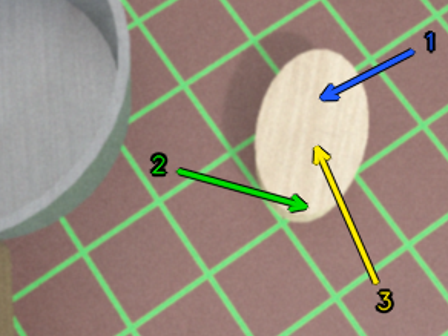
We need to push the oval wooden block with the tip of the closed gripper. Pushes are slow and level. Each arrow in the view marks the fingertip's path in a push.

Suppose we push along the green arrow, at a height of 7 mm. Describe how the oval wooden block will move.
It slides, and turns counterclockwise by about 50° (seen from above).
